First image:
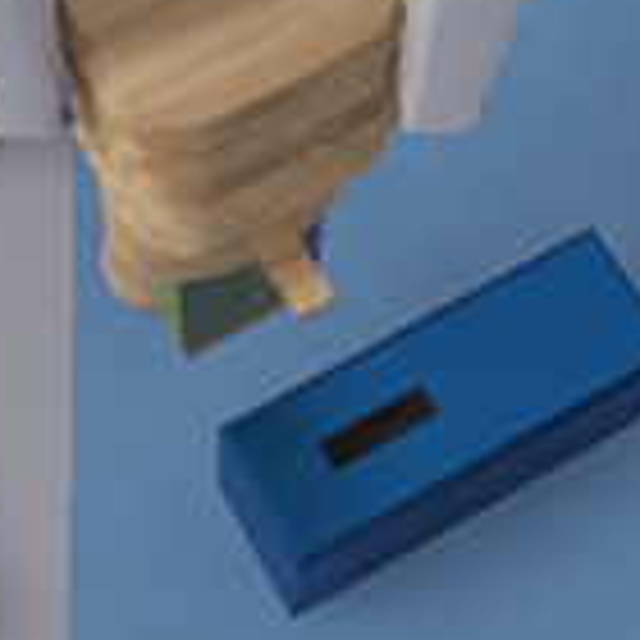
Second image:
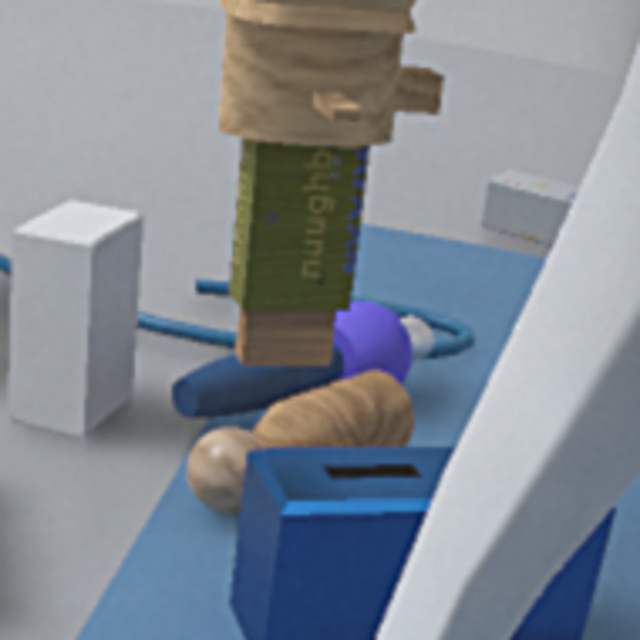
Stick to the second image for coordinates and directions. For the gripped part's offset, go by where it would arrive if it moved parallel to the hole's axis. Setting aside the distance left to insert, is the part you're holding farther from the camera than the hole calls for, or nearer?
Farther
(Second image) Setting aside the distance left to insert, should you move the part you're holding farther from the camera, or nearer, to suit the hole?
Nearer
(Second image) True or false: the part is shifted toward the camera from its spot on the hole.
False
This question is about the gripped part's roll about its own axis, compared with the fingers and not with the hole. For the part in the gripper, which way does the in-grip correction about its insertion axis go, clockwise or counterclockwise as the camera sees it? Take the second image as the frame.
clockwise
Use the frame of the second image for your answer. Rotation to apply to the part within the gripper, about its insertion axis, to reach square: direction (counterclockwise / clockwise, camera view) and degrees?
clockwise, 28°
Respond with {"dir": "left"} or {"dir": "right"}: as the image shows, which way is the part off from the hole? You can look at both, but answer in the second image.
{"dir": "left"}
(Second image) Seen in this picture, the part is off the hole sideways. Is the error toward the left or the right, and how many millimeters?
Toward the left, 16 mm
